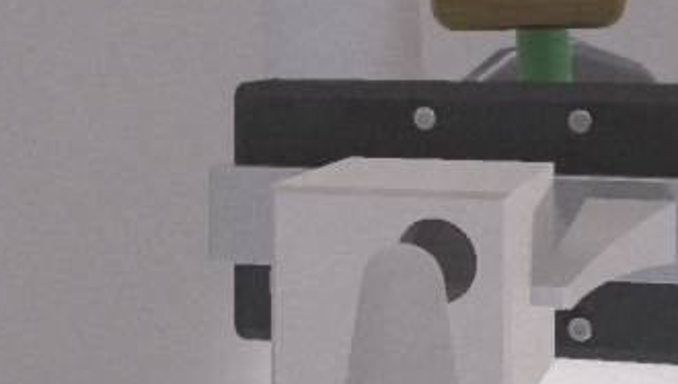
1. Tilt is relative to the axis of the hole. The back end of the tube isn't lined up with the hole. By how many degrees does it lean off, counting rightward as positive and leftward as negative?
+12°
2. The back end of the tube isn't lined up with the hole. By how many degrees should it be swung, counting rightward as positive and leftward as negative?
-12°
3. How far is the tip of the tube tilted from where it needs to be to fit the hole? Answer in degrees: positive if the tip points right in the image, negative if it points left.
-12°
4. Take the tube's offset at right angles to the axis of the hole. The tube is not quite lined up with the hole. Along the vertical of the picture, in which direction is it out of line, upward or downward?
Upward
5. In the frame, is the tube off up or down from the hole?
up
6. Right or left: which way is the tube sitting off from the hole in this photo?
right
